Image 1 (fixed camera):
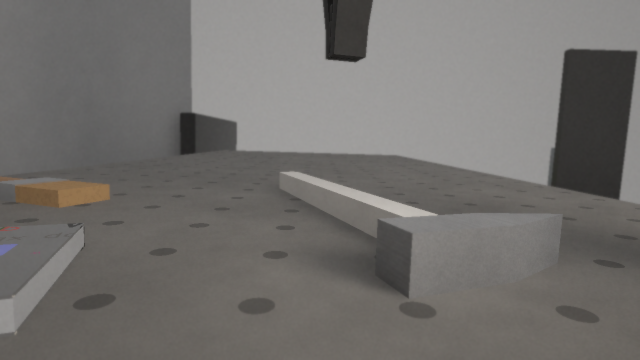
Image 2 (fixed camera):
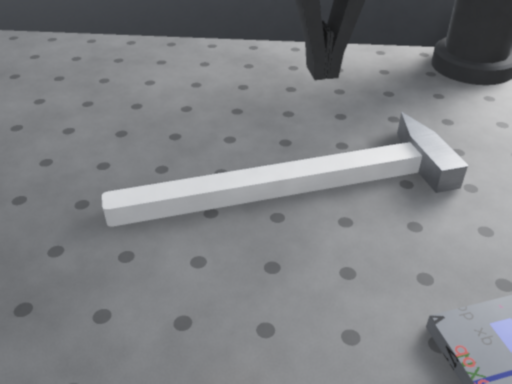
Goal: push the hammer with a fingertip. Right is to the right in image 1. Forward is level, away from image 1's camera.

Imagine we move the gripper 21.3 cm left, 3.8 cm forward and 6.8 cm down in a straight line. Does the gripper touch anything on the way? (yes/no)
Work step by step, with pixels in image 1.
Path of the gripper's tip: (345, 58) to (53, 155)
Height above the table: 10.3 cm to 3.4 cm
Nothing is in the way.
Answer: no
